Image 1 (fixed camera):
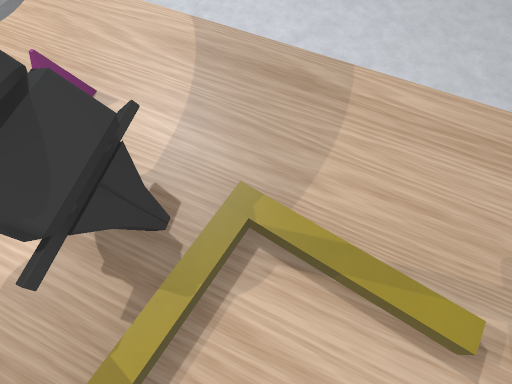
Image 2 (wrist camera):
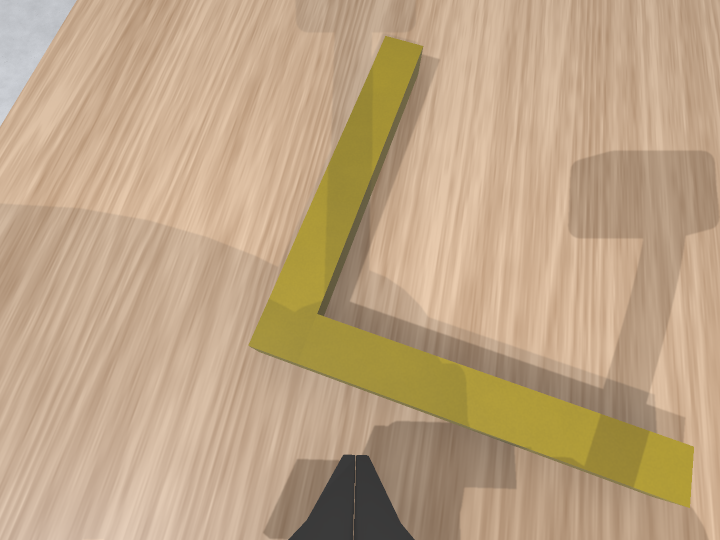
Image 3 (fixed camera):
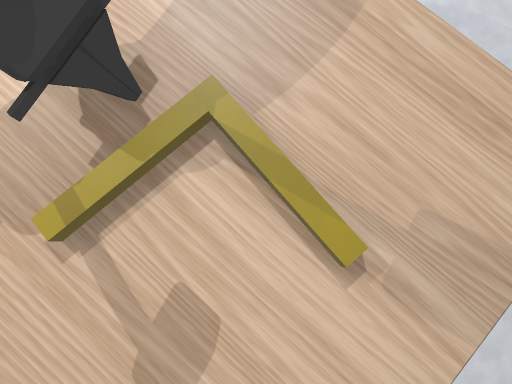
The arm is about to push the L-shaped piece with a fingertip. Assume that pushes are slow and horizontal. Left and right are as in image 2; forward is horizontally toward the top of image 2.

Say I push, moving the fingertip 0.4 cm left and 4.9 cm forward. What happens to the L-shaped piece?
It slides, and turns clockwise by about 5° (seen from above).

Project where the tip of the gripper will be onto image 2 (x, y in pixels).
[345, 322]

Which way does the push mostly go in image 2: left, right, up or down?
up

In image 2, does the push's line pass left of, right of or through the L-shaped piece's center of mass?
Left of it

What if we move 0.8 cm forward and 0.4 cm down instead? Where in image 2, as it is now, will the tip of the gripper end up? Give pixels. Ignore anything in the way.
[355, 441]

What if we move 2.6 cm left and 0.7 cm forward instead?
[278, 445]

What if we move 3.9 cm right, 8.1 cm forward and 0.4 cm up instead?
[456, 239]
